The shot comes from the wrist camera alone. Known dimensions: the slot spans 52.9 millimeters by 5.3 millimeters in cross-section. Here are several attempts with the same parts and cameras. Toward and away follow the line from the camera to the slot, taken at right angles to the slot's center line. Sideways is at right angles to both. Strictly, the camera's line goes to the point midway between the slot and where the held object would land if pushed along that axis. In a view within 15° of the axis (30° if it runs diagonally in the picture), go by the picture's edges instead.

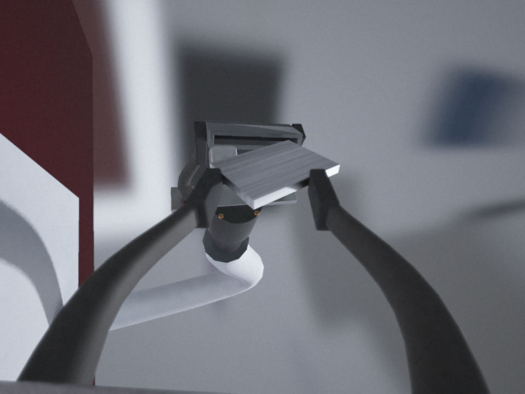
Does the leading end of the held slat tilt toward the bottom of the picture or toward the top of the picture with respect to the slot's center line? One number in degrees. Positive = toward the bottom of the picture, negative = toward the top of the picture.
-2

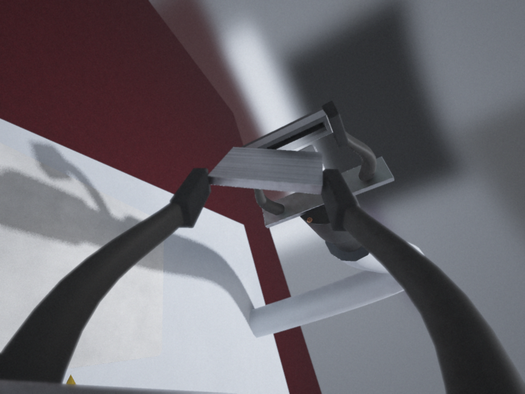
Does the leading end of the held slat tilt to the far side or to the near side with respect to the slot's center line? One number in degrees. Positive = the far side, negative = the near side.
-2

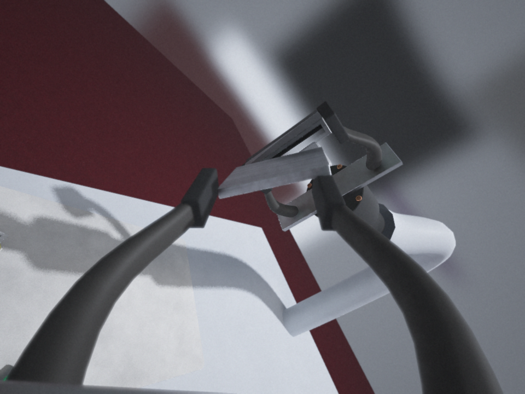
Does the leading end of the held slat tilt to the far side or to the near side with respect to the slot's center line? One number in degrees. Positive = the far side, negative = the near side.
8

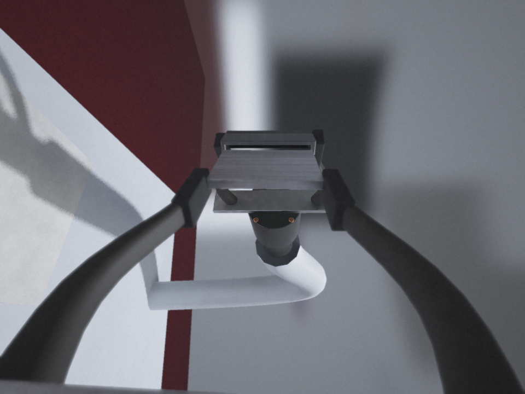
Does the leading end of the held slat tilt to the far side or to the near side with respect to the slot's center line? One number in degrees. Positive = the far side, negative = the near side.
0

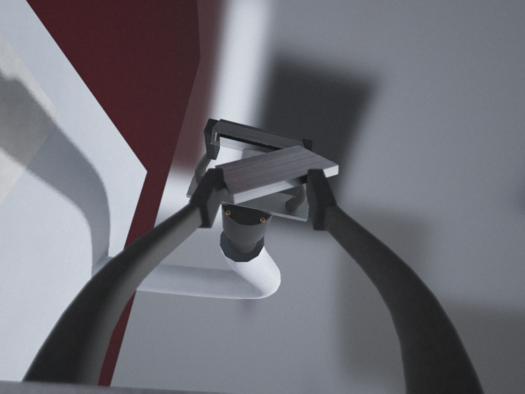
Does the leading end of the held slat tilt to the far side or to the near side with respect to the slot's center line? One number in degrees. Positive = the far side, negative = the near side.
9

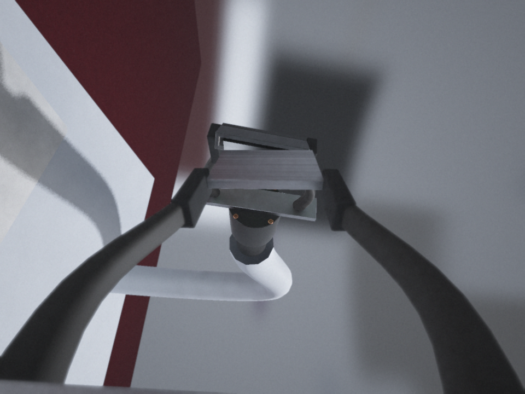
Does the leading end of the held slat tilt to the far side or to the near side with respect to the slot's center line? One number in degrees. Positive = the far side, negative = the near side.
0

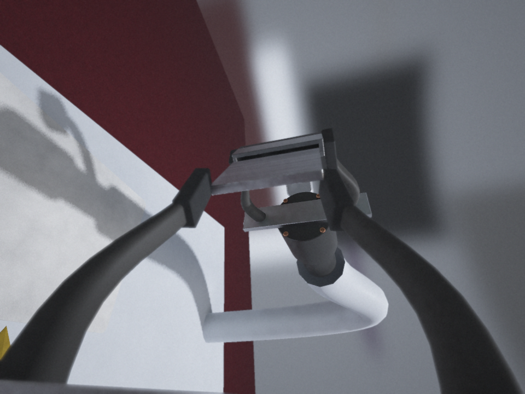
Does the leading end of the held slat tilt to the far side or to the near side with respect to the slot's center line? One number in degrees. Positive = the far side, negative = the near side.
0

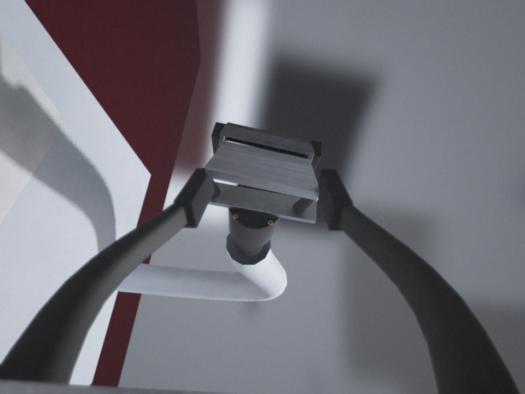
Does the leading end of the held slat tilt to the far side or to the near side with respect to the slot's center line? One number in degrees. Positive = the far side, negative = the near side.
0
